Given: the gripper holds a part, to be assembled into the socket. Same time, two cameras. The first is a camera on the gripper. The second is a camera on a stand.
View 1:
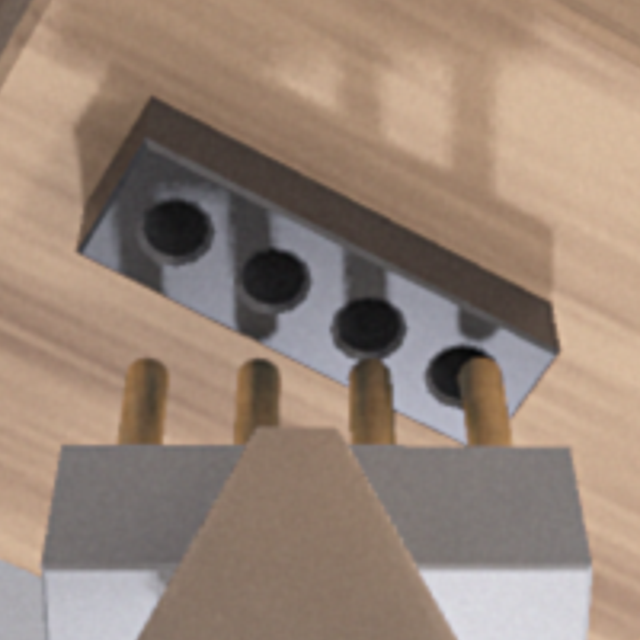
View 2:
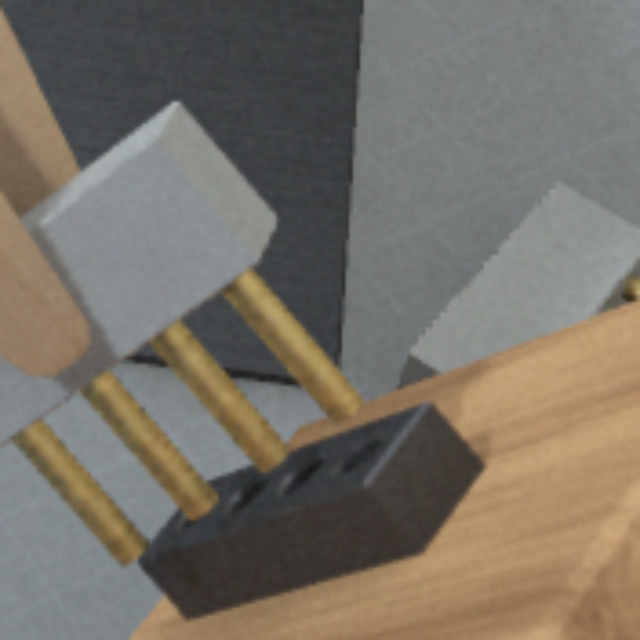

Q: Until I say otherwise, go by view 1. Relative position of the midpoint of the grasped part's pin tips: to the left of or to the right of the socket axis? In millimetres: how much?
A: 1 mm left
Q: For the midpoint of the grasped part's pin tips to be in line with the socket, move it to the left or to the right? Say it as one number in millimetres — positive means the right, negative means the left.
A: 1
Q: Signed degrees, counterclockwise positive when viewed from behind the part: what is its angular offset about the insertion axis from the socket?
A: +30
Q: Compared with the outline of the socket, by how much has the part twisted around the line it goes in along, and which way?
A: Anticlockwise, 30°.
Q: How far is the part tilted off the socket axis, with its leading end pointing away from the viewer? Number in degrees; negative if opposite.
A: 0
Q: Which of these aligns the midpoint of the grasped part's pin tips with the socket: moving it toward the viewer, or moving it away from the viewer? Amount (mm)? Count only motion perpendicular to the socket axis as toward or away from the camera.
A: 4 mm toward
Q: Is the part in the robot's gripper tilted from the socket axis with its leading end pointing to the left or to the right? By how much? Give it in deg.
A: 0 degrees
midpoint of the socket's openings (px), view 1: (321, 305)
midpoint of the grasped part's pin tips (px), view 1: (314, 376)
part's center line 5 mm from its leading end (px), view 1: (314, 414)
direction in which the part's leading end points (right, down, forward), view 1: [0.00, -0.45, 0.89]
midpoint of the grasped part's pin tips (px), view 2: (239, 484)
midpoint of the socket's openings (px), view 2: (274, 483)
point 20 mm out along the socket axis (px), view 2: (123, 308)
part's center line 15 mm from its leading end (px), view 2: (124, 350)
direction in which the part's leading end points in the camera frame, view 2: [0.65, 0.76, 0.08]
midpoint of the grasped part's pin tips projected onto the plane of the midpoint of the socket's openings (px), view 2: (261, 509)
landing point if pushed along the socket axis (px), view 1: (314, 355)
